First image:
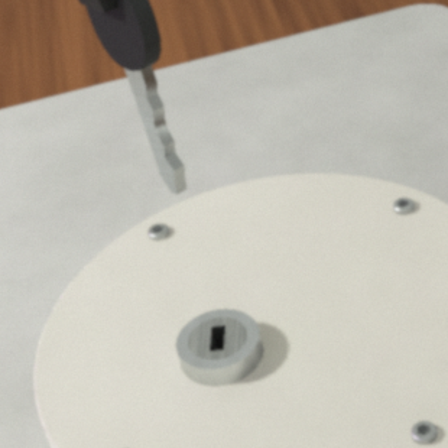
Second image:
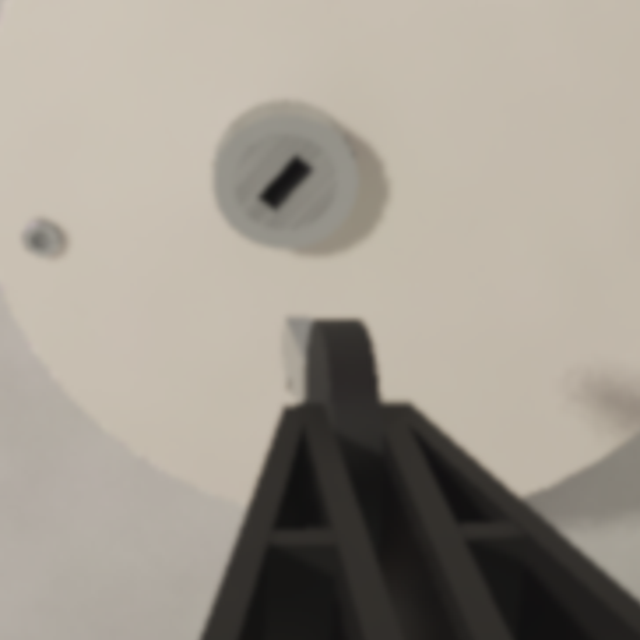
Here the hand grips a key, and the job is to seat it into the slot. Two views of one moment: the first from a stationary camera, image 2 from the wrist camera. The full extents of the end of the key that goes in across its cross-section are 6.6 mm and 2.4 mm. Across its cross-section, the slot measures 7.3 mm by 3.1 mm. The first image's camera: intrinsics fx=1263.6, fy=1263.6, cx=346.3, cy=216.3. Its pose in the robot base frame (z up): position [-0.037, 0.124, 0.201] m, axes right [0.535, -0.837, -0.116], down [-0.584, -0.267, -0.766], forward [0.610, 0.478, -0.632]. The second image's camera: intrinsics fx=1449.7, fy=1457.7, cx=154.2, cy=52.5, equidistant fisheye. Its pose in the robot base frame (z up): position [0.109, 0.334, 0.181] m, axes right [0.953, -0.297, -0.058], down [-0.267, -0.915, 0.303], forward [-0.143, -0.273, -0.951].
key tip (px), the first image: (179,191)
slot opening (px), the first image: (217,338)
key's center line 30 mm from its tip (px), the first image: (130,43)
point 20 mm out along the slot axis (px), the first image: (199,267)
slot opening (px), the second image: (285,183)
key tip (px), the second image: (294,343)
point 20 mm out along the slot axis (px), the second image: (290,254)
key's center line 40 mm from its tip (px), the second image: (347,476)
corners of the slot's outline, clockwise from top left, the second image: (295,153), (314,169), (275,211), (256,196)
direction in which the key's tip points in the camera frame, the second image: [0.00, -0.04, 1.00]
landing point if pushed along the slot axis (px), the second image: (284,184)
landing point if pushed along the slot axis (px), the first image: (217,339)
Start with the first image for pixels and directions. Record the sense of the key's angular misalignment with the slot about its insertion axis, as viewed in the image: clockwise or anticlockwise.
anticlockwise
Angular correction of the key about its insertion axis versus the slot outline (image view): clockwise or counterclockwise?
clockwise
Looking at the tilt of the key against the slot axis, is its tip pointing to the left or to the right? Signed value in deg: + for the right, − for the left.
4
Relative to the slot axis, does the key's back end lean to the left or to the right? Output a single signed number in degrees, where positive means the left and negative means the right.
4
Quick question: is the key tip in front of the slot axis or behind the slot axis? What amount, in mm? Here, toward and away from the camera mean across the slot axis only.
0 mm
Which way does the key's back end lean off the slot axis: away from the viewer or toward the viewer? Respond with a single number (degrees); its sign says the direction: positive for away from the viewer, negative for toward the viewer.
15
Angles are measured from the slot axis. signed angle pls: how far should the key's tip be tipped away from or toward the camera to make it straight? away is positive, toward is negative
+15°
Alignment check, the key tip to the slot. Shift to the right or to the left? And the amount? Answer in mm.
0 mm
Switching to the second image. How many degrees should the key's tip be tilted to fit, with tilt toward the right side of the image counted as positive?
5°
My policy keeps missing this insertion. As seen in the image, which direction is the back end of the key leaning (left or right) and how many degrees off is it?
Right, 5 degrees
